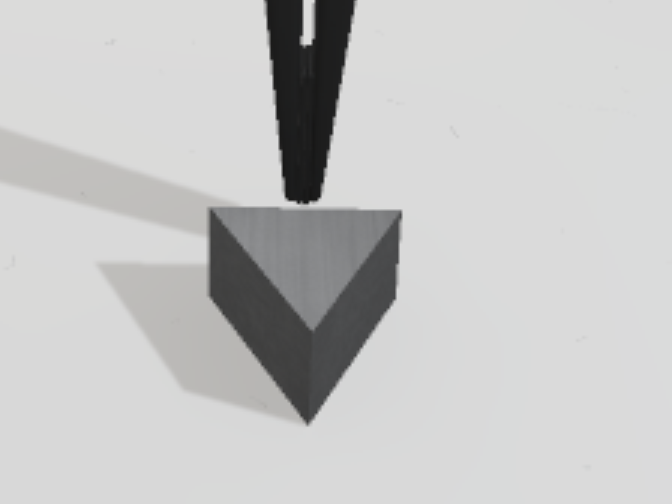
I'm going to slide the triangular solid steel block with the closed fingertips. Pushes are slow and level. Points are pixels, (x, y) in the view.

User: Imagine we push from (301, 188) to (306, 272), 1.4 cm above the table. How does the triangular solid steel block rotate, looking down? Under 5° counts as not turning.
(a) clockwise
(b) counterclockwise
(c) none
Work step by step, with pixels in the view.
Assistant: In the view, it goes mostly down.
The center of mass is at (305, 292). Projected to the push's height, it's at (306, 279).
The push's line passes through the center of mass.
Pushing down, through the center of mass, slides it with almost no turn.
Answer: c
